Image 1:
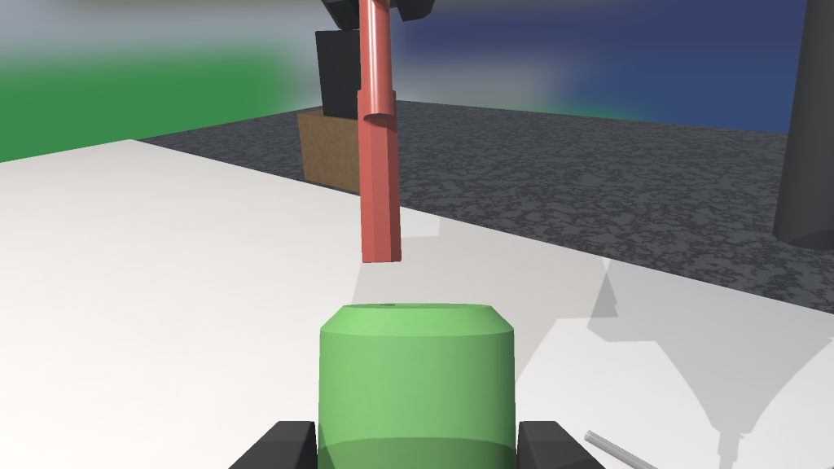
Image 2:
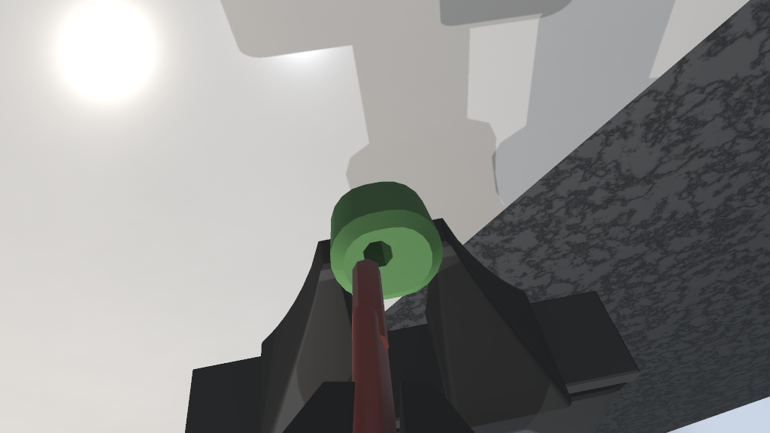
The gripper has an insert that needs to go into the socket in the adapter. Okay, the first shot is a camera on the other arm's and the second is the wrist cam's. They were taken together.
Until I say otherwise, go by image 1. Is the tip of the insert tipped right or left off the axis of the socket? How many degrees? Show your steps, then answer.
Tip at x=381, y=262
20 mm back along its center line: x=375, y=56
If it were straight, that would be at x=383, y=59
The difference has a component of 7.6 px left
At about 10.23 px/mm, that's 7.6 / 10.23 = 0.7 mm
Its rear end leans asin(0.7 / 20) = 2° that way, so its tip points right
Answer: 2° right
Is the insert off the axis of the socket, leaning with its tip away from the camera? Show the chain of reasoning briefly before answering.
Tip at x=381, y=262
20 mm back along its center line: x=375, y=56
If it were straight, that would be at x=383, y=59
The difference has a component of 2.9 px towards the camera
At about 4.48 px/mm, that's 2.9 / 4.48 = 0.6 mm
Its rear end leans asin(0.6 / 20) = 2° that way, so its tip points away from the camera
Answer: Yes
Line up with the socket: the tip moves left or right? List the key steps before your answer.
Tip at x=381, y=262, socket at x=403, y=304
Gap along the axis ≈ 4.0 mm
Pushed straight in, it lands at x=381, y=304
Its miss has a component of 21.8 px left
Scale that way ≈ 10.61 px/mm
Offset = 21.8 / 10.61 = 2.1 mm
Answer: Right
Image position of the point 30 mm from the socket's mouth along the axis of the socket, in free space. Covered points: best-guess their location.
x=404, y=2
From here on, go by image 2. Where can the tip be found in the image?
x=366, y=270
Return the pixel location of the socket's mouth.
x=378, y=254
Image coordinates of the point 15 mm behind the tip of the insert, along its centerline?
x=370, y=338
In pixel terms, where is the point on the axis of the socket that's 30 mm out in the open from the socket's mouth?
x=406, y=402
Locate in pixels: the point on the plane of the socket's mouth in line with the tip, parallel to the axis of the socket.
x=364, y=257
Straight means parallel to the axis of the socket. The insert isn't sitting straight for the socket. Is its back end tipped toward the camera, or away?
Away
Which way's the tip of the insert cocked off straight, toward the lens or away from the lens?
Toward
